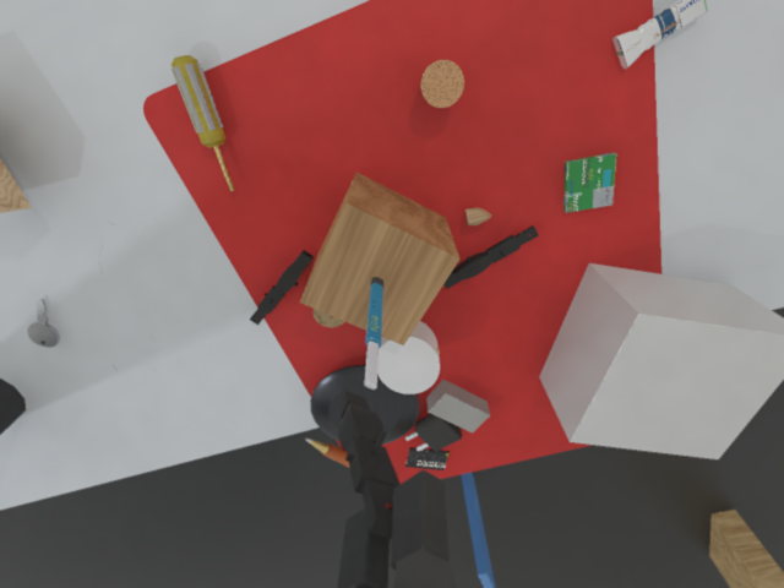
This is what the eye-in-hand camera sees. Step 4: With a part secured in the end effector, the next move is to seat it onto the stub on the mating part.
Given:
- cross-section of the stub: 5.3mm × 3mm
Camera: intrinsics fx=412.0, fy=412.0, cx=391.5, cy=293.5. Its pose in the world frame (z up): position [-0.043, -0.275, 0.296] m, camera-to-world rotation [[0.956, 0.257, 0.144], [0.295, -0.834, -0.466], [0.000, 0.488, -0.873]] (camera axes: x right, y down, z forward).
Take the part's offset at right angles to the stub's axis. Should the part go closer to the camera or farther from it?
Closer

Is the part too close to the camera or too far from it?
Too far
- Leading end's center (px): [351, 401]

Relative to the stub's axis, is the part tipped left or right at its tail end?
Right

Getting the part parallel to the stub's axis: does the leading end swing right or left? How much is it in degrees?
9° right

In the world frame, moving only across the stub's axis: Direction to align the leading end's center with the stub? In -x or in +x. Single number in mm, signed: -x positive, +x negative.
-5.5

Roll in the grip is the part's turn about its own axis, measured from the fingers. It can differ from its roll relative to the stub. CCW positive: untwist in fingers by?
-14°
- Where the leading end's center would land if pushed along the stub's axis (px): [352, 399]
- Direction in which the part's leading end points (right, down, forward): [-0.20, -0.10, 0.97]

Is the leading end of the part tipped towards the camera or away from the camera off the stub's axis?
Away

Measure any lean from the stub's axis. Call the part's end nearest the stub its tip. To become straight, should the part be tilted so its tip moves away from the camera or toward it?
It should be tilted so its tip moves toward the camera.

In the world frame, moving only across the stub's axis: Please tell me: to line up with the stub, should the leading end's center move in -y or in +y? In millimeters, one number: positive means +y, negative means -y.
8.7
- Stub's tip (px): [370, 386]
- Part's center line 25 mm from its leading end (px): [359, 427]

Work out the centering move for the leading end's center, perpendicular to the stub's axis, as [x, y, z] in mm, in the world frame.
[5.5, 8.7, 0.0]

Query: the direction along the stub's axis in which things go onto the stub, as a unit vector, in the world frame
[0.00, 0.00, -1.00]

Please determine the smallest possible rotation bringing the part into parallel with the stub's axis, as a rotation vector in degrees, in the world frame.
[25, -5, 0]
